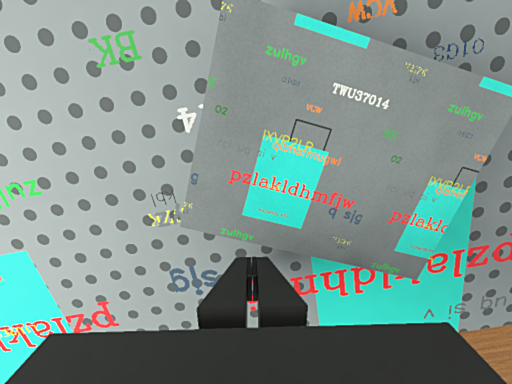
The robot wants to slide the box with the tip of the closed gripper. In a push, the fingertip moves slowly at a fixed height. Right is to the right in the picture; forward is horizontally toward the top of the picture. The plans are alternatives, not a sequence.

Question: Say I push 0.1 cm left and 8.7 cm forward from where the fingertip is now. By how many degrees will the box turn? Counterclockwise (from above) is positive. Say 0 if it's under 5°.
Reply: -46

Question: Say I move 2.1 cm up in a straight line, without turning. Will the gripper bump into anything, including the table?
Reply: No.

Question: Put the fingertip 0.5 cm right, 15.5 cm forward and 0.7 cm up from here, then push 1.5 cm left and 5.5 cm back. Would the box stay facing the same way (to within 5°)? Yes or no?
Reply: No
